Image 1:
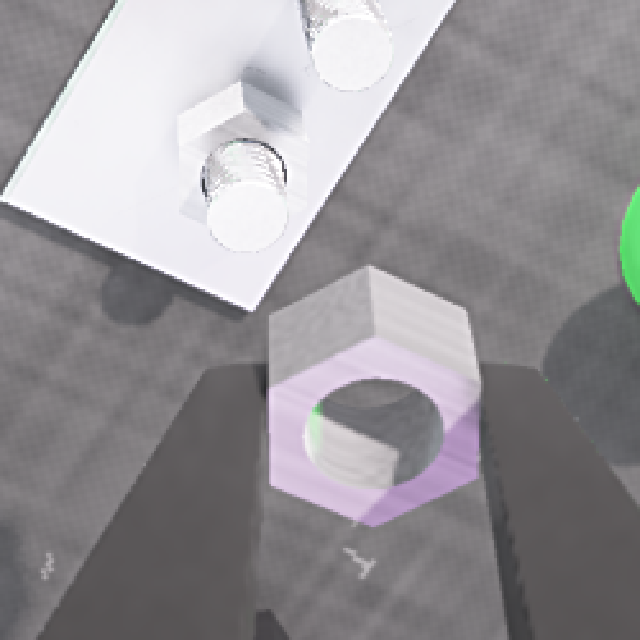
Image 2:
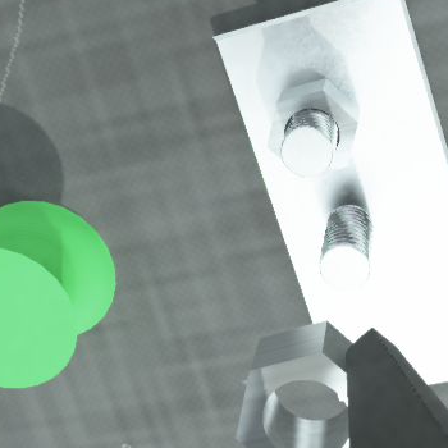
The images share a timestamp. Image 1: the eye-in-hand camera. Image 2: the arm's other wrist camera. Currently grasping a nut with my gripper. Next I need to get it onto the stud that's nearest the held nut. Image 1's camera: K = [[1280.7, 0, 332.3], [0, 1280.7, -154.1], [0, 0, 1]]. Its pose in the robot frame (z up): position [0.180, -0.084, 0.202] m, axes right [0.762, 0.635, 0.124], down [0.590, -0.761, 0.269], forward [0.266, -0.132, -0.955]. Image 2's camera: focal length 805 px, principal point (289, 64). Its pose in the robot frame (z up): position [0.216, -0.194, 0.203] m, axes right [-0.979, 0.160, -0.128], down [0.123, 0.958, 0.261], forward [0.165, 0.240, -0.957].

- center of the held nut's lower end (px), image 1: (367, 356)
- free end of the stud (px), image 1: (353, 54)
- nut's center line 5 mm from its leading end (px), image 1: (371, 400)
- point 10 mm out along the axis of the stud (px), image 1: (366, 94)
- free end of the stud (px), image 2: (344, 268)
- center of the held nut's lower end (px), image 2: (313, 382)
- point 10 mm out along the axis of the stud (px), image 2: (341, 297)
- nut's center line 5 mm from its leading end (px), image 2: (309, 404)
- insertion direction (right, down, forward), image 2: [0.13, -0.26, 0.96]
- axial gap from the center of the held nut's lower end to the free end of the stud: 44.2 mm
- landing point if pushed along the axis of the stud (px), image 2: (337, 229)
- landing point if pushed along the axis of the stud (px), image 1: (309, 107)

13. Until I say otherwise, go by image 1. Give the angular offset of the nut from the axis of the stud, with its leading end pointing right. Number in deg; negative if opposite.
6

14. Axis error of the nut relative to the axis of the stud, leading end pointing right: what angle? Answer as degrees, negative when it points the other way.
6

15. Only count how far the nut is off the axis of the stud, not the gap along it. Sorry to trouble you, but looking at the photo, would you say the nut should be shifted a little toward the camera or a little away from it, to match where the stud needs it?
toward
